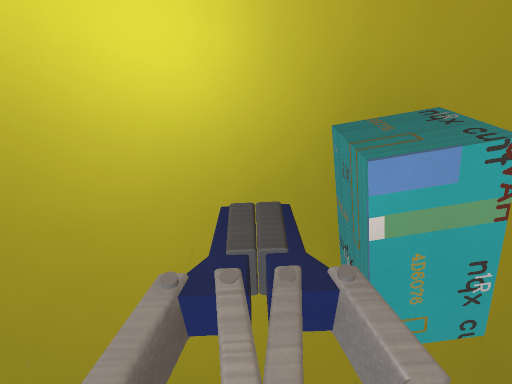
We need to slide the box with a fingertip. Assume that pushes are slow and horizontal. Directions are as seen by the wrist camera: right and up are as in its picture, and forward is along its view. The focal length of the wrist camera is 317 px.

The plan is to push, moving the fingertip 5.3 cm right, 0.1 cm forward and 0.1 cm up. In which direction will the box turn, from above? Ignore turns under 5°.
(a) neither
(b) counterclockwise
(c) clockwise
a

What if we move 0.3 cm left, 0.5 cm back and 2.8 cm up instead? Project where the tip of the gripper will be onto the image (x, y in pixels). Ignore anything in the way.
(248, 145)

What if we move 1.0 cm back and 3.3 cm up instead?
(256, 126)
